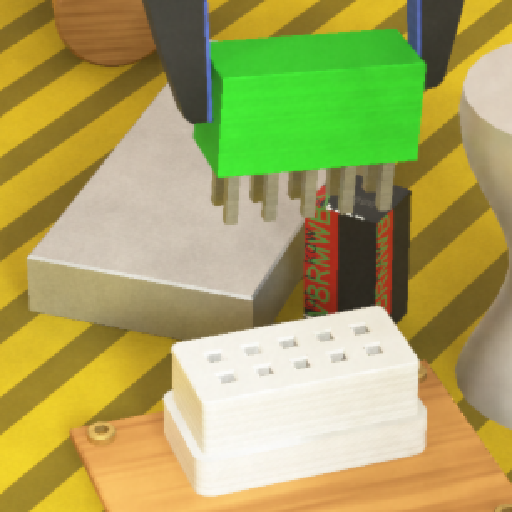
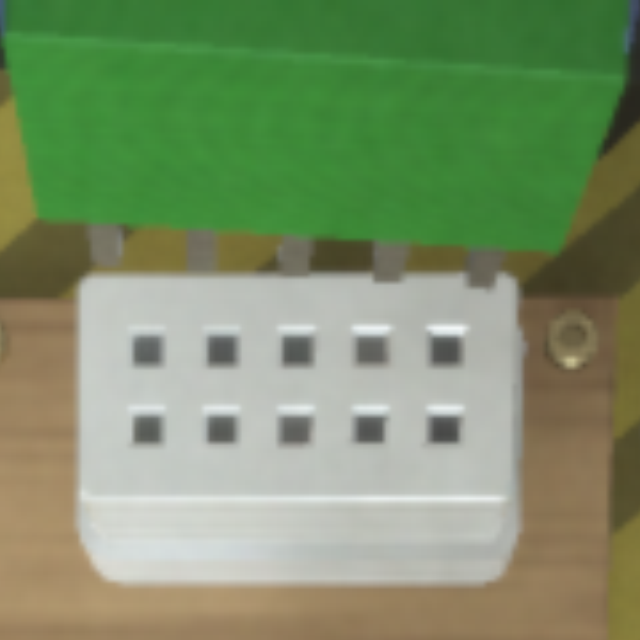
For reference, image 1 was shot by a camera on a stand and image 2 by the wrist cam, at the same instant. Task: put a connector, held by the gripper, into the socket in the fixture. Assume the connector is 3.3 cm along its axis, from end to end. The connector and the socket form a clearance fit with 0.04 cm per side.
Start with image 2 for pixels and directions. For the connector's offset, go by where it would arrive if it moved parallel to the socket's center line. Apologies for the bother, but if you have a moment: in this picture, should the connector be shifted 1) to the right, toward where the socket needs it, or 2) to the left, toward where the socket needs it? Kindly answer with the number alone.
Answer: 2
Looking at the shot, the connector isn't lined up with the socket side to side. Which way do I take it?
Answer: Left
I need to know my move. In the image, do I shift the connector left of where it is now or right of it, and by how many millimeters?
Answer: Left of it, 0.9 mm
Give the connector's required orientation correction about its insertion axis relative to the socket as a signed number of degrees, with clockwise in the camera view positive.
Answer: -2°
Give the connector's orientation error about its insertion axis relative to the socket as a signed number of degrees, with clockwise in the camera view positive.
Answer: 2°
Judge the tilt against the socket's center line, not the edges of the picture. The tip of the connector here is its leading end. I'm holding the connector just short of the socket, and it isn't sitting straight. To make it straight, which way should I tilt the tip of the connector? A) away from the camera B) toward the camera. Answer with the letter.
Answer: A
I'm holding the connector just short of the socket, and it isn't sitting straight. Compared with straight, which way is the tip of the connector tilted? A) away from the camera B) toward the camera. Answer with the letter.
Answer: B
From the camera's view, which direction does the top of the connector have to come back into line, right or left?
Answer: Left
